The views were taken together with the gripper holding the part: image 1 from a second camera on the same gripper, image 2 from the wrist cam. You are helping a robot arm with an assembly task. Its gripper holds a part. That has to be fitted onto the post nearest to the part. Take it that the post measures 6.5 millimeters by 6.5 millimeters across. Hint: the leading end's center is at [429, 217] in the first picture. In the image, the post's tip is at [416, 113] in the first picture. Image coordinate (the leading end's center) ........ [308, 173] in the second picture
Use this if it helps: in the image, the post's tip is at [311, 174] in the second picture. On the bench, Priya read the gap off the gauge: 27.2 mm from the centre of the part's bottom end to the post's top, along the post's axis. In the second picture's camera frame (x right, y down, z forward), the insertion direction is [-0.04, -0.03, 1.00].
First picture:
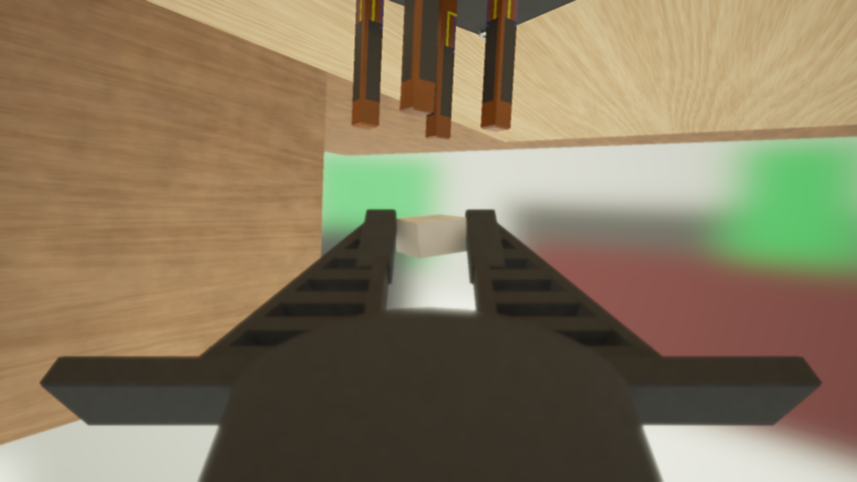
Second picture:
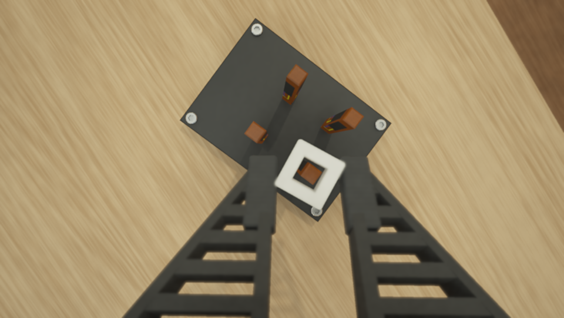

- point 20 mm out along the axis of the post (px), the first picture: [412, 189]
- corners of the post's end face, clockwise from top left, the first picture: [402, 113], [413, 109], [430, 113], [419, 116]
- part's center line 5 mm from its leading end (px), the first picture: [430, 235]
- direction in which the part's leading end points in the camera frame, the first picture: [-0.05, -0.99, -0.14]
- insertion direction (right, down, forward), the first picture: [0.05, -1.00, -0.06]
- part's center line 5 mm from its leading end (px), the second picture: [309, 173]
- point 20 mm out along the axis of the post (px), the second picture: [319, 180]
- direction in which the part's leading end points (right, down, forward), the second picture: [0.06, 0.04, 1.00]
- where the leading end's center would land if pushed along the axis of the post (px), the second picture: [300, 166]
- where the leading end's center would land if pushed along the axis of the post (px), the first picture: [434, 116]
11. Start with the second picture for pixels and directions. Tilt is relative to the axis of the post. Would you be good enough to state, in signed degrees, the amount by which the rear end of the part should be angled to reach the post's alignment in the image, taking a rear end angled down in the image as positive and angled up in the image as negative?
+4°
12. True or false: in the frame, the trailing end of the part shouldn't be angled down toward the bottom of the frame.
False
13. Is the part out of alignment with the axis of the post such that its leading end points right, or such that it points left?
right
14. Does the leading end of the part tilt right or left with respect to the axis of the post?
right
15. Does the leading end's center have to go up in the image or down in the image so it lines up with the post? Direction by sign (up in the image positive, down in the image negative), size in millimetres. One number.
-3.2
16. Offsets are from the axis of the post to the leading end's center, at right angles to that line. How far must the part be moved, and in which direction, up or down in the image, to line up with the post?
3.2 mm down
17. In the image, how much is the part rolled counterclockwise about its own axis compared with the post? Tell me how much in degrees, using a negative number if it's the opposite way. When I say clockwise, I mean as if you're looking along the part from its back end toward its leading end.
+8
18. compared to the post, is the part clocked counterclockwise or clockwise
counterclockwise
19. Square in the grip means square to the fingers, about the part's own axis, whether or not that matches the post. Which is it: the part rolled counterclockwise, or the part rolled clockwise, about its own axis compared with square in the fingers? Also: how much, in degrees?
clockwise, 28 degrees
